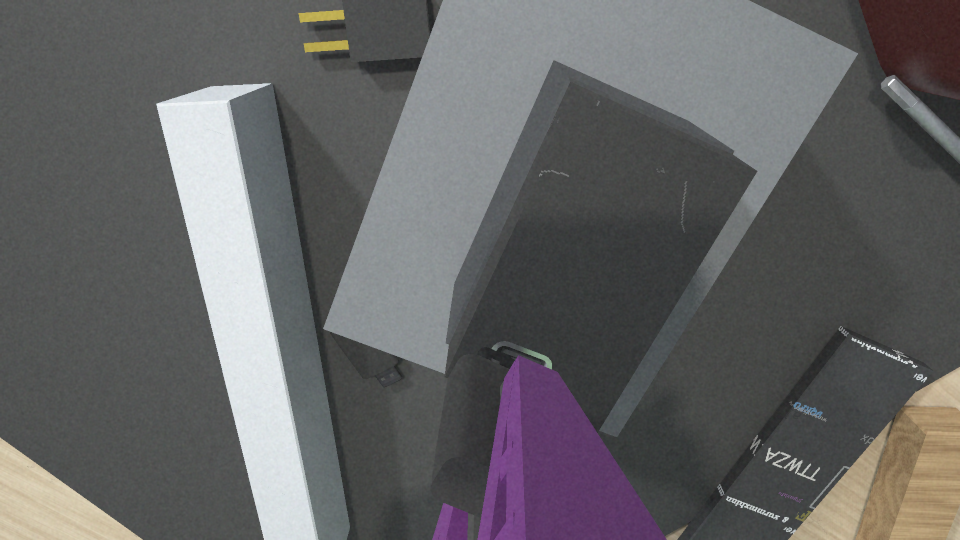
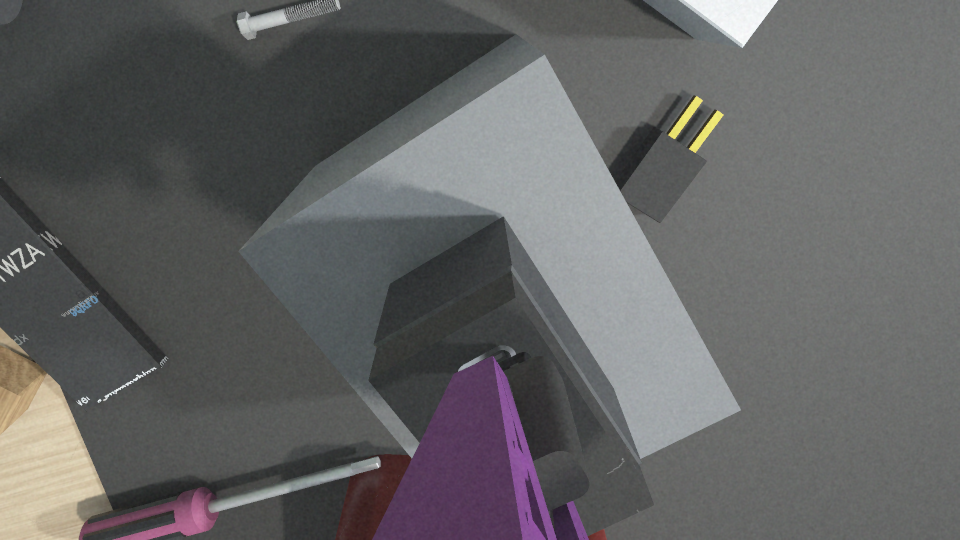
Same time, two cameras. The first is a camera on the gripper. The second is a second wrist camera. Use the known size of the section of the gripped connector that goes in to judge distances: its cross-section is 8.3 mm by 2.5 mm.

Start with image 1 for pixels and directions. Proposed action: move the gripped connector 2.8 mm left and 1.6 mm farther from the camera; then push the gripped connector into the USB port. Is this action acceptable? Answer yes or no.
No. That move goes the wrong way. Twist the gripped connector 3 degrees counterclockwise, as seen from its rear end. Shift the gripped connector 2.8 mm right and 1.6 mm farther from the camera. Then guide it straight in.

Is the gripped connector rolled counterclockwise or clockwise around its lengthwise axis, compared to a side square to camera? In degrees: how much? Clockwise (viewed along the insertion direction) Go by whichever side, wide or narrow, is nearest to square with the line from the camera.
26 degrees clockwise

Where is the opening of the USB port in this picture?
(521,359)

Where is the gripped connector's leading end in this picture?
(503,361)

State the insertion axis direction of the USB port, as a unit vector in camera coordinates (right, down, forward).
[0.02, -0.40, 0.92]

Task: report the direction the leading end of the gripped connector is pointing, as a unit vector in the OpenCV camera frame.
[0.05, -0.41, 0.91]

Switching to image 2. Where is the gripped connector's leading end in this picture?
(506,366)

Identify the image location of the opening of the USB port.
(486,365)

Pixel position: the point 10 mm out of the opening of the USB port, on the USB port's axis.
(488,403)

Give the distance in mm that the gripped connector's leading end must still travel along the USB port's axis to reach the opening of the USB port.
2.8 mm

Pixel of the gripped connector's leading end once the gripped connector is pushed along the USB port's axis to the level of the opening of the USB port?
(505,357)

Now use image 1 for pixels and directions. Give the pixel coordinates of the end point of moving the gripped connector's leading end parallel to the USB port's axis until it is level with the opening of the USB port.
(502,351)
